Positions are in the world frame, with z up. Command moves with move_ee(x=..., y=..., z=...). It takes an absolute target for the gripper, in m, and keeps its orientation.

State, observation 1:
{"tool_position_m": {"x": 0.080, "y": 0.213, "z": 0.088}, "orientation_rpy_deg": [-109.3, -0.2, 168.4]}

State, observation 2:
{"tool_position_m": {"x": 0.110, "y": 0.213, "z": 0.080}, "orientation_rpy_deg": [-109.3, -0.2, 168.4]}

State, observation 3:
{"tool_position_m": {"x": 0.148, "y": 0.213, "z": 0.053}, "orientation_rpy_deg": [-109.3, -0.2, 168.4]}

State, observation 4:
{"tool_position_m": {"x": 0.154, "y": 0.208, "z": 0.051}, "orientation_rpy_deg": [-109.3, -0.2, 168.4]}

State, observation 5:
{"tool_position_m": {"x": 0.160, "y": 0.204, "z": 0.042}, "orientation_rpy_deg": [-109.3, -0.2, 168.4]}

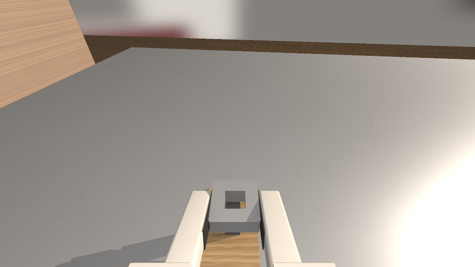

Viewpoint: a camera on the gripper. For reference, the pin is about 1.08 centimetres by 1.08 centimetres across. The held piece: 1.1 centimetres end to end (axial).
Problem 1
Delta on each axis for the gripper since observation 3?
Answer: {"x": 0.012, "y": -0.009, "z": -0.011}
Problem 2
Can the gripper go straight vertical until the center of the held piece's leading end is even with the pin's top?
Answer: move_ee(x=0.160, y=0.204, z=0.041)
